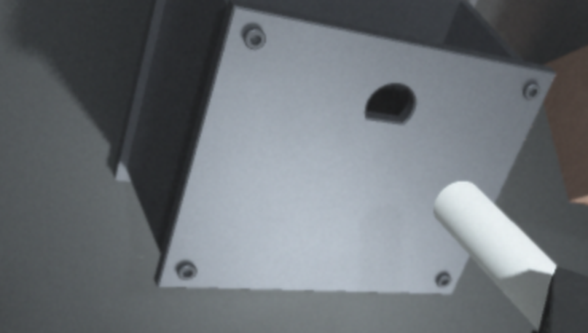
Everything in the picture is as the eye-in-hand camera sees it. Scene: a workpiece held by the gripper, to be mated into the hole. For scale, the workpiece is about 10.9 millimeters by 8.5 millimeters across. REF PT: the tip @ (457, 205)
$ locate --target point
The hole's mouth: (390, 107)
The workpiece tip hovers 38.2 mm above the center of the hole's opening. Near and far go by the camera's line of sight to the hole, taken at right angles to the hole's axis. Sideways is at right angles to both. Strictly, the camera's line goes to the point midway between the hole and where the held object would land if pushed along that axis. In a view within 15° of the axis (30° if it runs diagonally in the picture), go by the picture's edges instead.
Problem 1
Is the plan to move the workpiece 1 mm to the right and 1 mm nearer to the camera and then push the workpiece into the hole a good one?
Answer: No. That move goes the wrong way. Swing the workpiece's back end 5.4 degrees to the left and 6.0 degrees further from the camera, pivoting on its tip. Twist it 2.5 degrees clockwise, as seen from its back end. Move the workpiece 1 mm to the right and 1 mm further from the camera. Then guide it straight in.
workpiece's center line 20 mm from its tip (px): (503, 253)
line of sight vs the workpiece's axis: 39.9 degrees
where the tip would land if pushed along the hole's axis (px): (387, 107)
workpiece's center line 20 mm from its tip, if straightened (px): (500, 265)
